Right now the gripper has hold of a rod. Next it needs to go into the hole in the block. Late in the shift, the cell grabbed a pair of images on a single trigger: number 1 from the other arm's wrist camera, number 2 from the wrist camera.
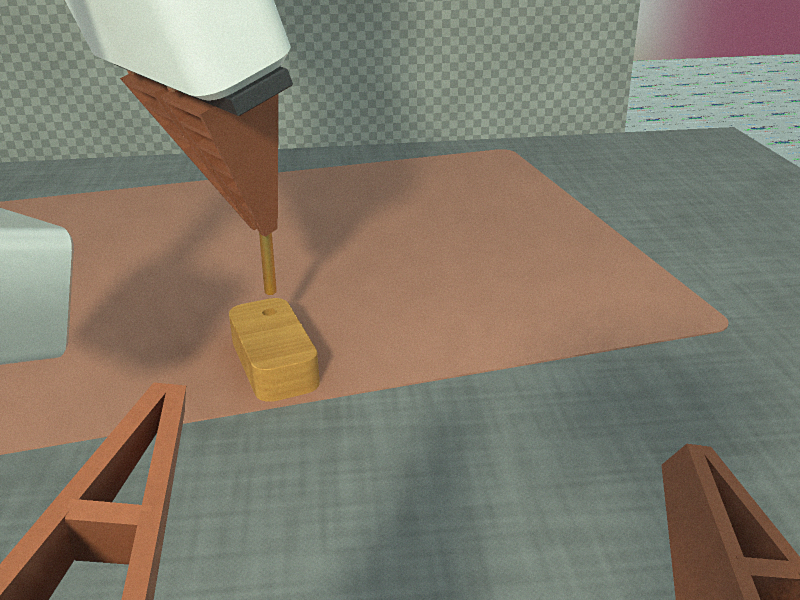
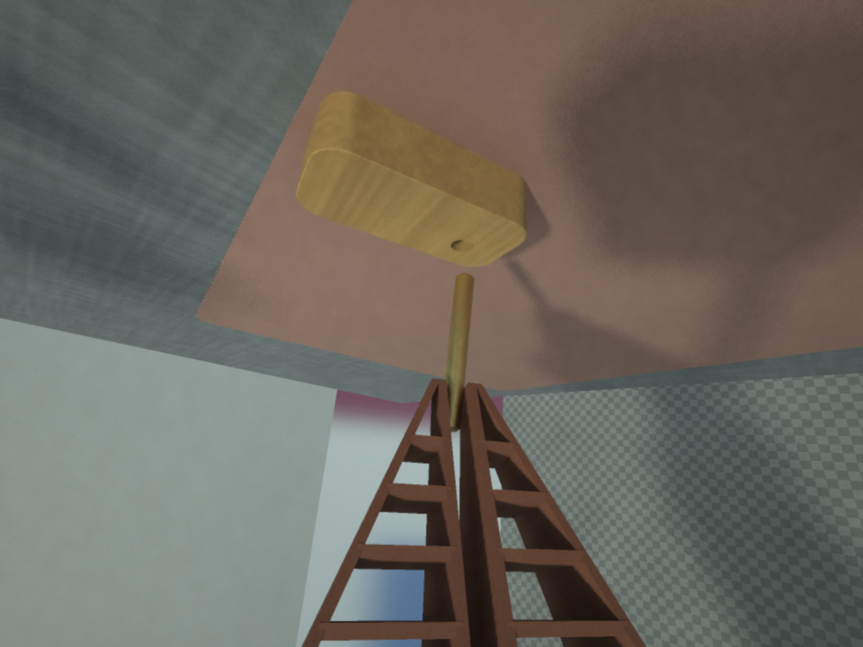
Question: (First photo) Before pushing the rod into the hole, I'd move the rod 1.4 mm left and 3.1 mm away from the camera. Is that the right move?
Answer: No. That move goes the wrong way. Tilt the rod's tail end 2.2° away from the camera, pivoting on its tip. Shift the rod 1.4 mm left and 3.1 mm toward the camera. Then guide it straight in.
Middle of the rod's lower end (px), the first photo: [270, 293]
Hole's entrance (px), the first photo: [269, 312]
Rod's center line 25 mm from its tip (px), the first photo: [266, 238]
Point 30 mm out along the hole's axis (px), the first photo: [262, 246]
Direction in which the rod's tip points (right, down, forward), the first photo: [-0.01, 0.86, 0.51]
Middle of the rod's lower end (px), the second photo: [465, 275]
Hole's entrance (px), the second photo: [461, 246]
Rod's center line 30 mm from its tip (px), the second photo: [453, 388]
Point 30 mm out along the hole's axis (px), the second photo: [454, 356]
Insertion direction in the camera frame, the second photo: [0.08, -0.94, 0.33]
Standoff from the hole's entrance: 7.1 mm
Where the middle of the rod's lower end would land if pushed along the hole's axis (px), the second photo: [466, 252]
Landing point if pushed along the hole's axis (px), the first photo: [272, 308]
